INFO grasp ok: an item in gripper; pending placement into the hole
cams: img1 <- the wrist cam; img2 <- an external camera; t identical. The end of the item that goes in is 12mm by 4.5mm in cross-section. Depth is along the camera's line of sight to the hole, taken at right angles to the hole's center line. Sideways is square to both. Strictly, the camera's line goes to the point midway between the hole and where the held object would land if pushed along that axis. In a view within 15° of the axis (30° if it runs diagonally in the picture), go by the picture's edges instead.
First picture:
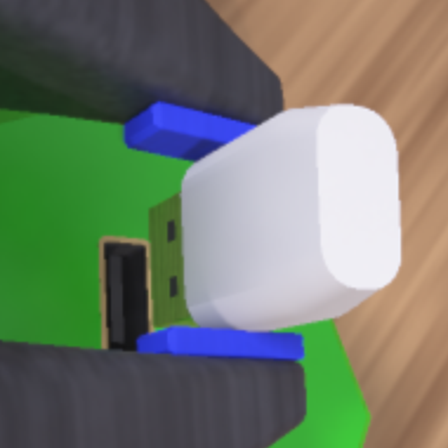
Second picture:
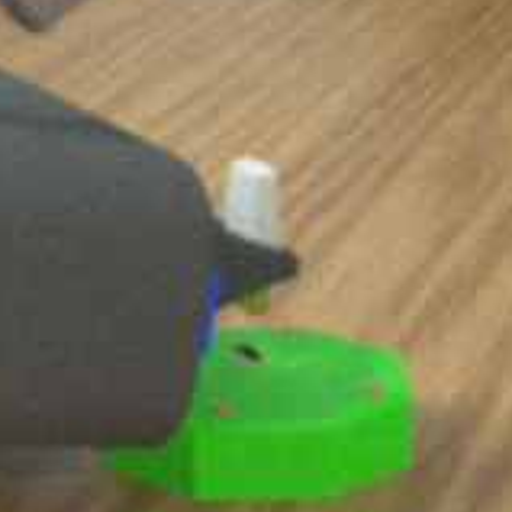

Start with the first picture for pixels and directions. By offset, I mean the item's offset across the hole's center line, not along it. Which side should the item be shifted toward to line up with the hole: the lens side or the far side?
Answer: the lens side
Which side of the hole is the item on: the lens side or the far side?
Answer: the far side
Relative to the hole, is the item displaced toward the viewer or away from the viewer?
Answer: Away from the viewer
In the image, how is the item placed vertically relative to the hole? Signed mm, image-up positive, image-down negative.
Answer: +0.7 mm
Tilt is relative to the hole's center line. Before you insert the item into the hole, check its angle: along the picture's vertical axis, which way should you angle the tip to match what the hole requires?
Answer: Down
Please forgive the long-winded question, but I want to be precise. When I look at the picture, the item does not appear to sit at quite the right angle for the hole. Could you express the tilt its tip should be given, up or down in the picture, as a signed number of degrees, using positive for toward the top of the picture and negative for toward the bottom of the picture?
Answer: -2.5°
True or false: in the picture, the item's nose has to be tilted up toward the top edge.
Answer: False
